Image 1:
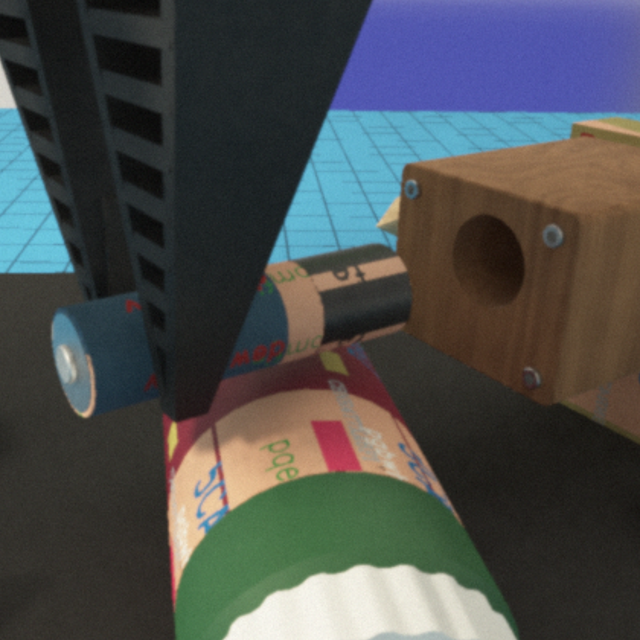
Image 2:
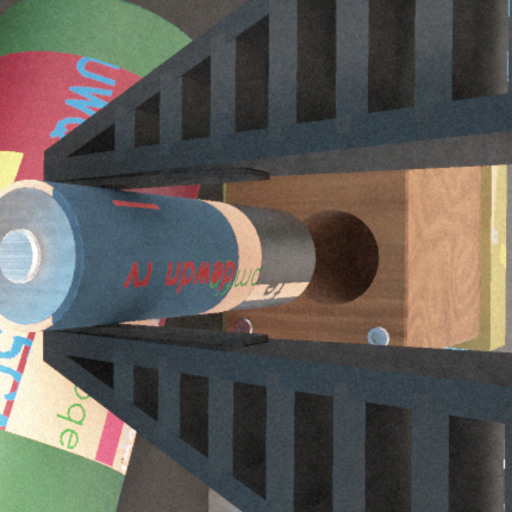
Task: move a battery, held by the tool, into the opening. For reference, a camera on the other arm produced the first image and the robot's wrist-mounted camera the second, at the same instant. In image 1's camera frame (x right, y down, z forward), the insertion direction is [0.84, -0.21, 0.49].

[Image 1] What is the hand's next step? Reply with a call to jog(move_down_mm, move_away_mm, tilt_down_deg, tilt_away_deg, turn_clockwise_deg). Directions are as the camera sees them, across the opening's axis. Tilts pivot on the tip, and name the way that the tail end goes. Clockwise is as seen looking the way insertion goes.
jog(-0.1, 0.0, 0, 0, 0)
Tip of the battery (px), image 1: (382,287)
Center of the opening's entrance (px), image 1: (487,262)
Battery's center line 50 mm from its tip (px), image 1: (154,342)
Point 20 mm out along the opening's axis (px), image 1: (417,279)
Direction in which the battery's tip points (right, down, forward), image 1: [0.84, -0.21, 0.49]
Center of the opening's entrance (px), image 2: (330,257)
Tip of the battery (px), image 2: (269,257)
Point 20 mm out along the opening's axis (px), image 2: (291,257)
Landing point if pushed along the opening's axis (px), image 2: (330,257)
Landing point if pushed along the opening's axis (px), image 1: (487,262)
